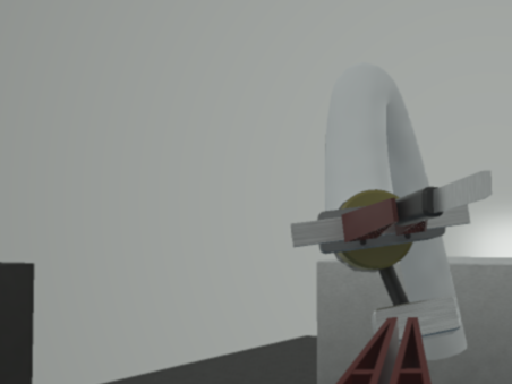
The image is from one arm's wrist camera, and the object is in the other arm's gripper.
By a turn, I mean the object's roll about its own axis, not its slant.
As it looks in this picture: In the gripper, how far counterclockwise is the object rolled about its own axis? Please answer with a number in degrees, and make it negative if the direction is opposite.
-7
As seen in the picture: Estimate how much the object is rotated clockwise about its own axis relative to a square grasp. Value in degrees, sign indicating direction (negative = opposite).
7
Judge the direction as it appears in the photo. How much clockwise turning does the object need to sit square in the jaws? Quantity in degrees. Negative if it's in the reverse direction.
-7
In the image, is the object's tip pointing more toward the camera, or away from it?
toward
